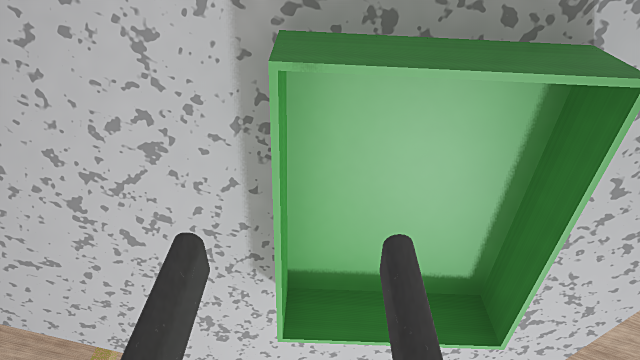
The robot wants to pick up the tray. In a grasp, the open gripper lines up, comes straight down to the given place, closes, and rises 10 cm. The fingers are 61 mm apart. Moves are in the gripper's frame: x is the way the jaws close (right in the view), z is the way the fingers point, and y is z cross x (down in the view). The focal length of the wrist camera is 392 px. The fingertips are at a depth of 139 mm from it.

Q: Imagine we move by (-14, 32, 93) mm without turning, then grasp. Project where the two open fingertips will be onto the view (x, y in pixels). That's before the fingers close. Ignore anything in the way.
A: (230, 176) and (333, 177)

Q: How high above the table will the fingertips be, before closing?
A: 26 mm

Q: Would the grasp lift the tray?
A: Yes.

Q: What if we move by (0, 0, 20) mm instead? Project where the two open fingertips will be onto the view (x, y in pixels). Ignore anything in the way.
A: (220, 215) and (374, 216)

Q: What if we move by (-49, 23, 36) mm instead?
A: (129, 229) and (260, 230)

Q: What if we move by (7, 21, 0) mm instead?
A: (234, 291) and (392, 293)

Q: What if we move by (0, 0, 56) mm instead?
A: (237, 165) and (366, 165)
